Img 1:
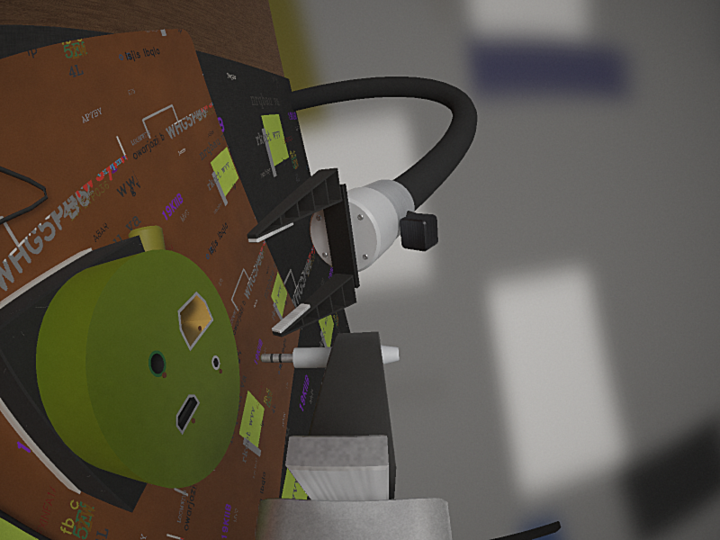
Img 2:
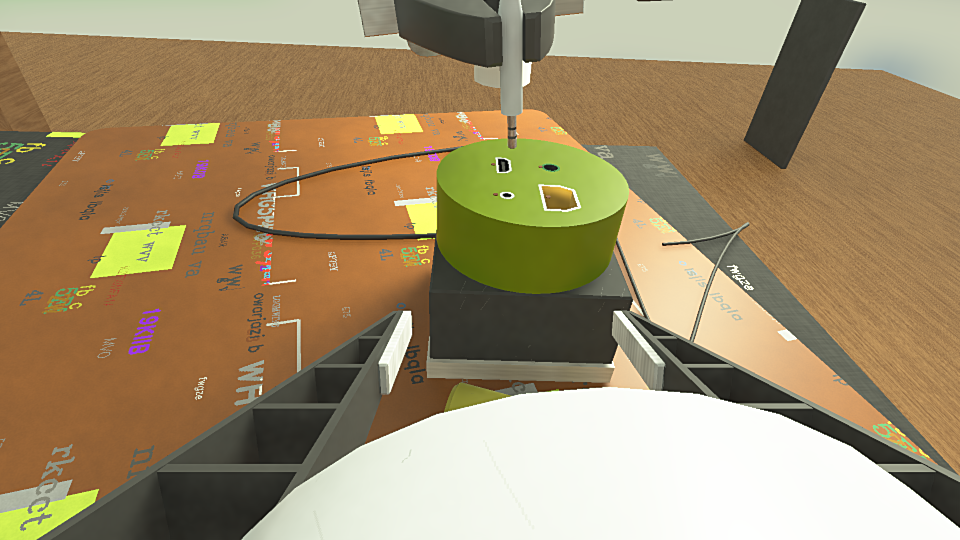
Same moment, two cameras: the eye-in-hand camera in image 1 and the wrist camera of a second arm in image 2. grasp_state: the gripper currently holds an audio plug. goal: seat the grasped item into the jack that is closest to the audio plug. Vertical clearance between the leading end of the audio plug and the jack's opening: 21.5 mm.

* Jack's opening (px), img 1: (215, 362)
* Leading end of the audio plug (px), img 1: (261, 358)
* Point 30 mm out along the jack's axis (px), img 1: (280, 358)
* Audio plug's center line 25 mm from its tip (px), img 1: (323, 357)
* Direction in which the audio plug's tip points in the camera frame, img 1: [-1.00, 0.06, 0.04]
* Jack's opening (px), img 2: (507, 195)
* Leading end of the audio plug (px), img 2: (512, 147)
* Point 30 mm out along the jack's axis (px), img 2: (514, 124)
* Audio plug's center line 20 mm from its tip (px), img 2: (511, 95)
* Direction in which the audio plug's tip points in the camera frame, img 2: [0.05, 0.77, 0.64]
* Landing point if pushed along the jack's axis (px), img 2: (507, 196)
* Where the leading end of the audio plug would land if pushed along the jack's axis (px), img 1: (217, 360)
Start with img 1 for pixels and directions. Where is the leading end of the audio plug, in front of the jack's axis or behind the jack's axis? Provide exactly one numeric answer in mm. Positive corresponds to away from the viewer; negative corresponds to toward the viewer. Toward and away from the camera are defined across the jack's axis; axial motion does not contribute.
+1.1
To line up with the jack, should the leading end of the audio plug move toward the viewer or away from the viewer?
Toward
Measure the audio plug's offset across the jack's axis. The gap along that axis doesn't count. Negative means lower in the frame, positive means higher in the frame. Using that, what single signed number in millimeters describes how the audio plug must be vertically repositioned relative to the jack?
-0.8 mm
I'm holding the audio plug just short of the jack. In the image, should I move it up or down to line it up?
down
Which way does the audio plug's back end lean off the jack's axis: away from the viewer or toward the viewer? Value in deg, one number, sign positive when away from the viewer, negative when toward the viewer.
+5.4
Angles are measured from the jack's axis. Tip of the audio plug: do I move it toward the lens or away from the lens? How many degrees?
Away from the lens, 5.4°
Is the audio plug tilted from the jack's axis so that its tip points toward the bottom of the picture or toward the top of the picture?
Up
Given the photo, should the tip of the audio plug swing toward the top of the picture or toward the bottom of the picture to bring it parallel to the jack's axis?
Down
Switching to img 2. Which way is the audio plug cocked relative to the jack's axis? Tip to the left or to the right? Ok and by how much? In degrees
6.4° right
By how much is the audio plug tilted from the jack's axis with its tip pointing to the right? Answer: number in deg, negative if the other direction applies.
+6.4
